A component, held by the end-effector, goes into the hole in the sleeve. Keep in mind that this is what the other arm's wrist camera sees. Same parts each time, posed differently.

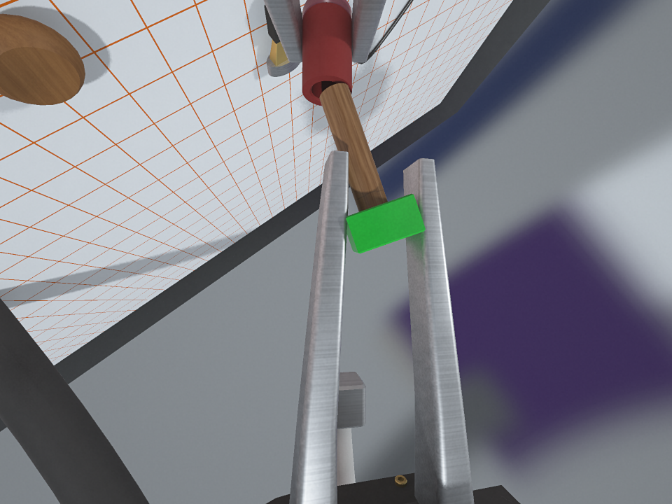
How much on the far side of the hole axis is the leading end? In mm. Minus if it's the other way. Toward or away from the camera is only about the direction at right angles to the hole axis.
-2.4
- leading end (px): (334, 93)
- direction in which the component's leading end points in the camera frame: [-0.33, -0.94, -0.03]

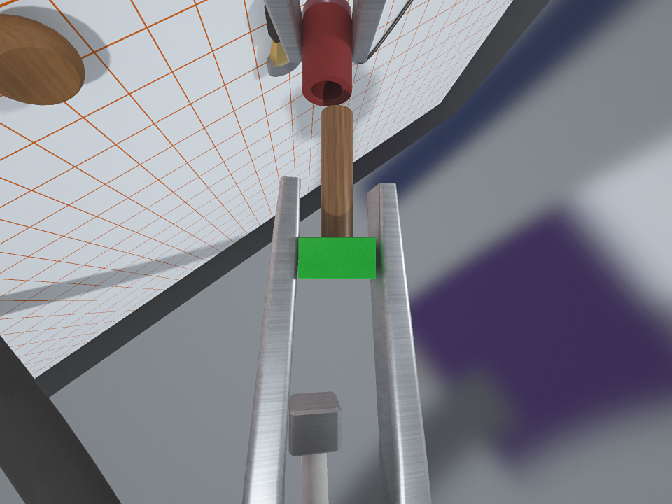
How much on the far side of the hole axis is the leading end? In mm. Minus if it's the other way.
-4.9
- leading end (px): (336, 113)
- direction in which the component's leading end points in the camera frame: [0.00, -1.00, 0.04]

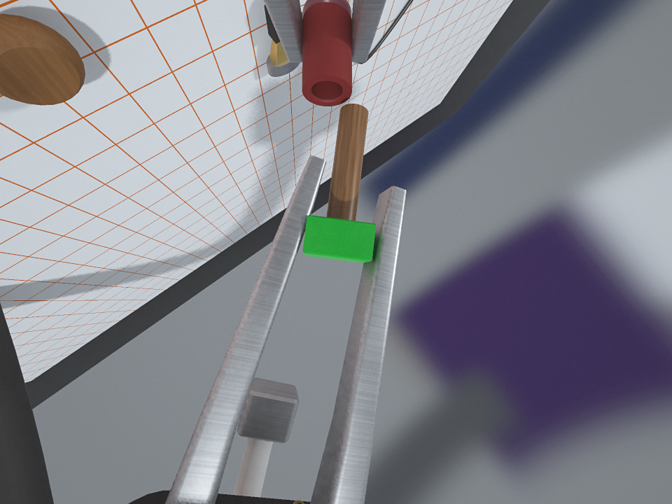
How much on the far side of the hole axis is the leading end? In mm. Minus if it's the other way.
4.6
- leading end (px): (354, 112)
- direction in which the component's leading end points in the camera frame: [0.12, -0.99, 0.07]

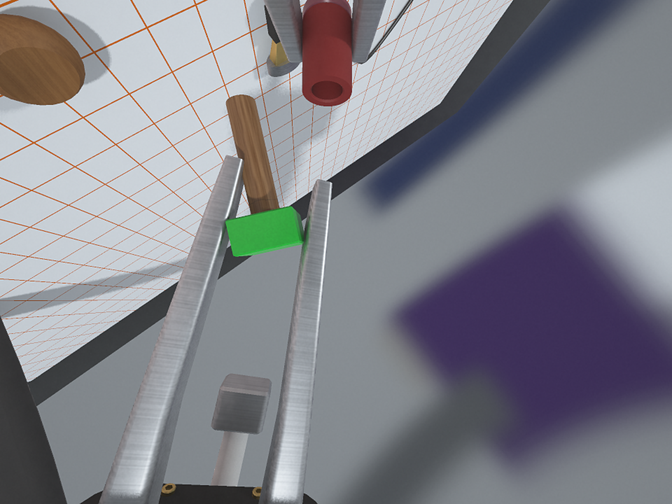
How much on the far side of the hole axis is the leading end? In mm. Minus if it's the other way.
8.6
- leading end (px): (240, 103)
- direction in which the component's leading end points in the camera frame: [-0.22, -0.98, -0.01]

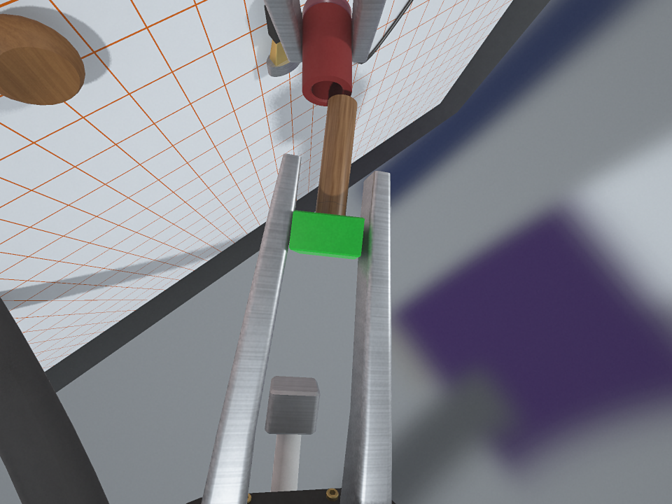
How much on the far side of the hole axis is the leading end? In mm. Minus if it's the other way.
1.2
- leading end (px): (342, 103)
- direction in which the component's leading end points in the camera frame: [0.11, -0.99, 0.06]

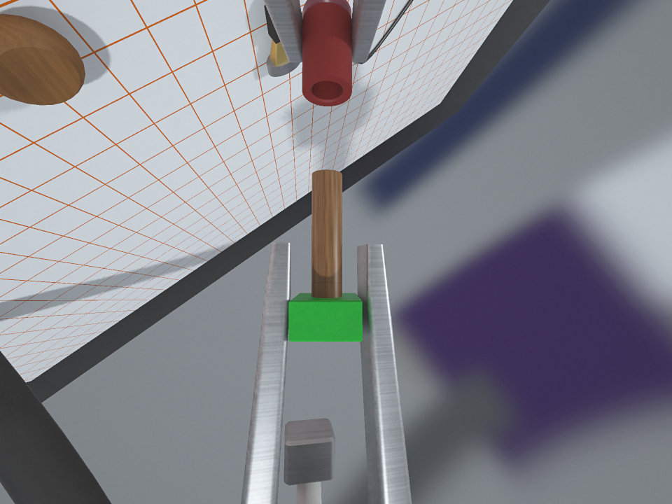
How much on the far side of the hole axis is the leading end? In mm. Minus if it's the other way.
0.0
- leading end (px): (327, 174)
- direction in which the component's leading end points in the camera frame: [0.00, -1.00, 0.04]

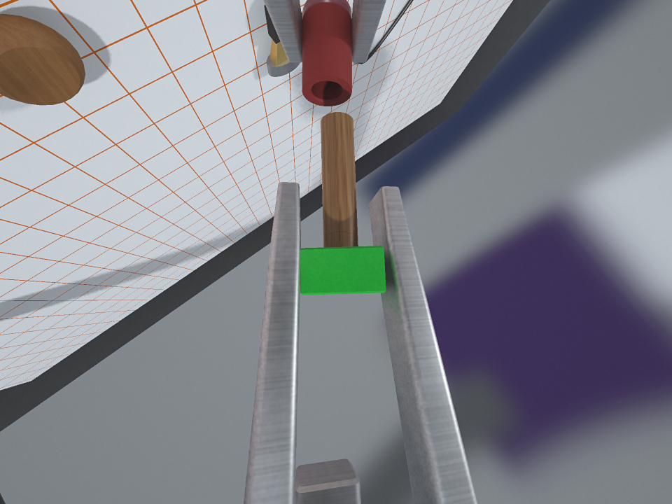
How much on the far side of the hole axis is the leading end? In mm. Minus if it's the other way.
-7.9
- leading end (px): (337, 122)
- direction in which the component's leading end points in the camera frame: [-0.03, -0.99, 0.12]
